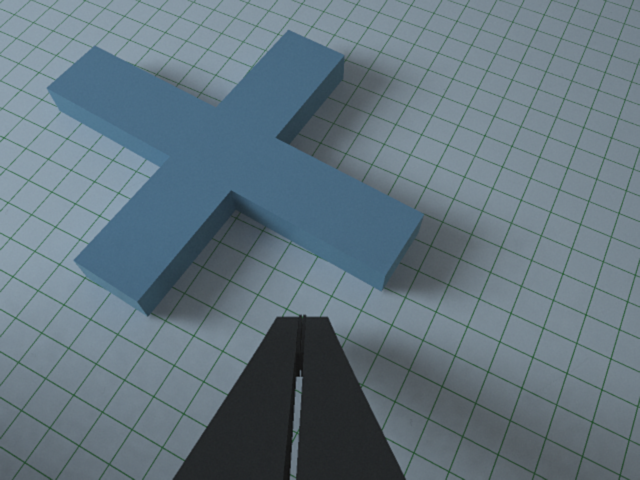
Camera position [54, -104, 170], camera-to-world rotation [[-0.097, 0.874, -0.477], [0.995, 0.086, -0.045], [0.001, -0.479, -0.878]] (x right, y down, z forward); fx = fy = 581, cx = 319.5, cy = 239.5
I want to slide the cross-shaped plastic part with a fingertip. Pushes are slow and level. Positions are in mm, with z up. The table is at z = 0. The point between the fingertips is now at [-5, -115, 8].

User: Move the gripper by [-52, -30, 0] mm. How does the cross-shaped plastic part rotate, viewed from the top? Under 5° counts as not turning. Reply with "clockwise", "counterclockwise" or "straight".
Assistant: straight

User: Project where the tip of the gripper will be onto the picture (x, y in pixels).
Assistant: [230, 172]

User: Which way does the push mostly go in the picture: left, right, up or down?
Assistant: up
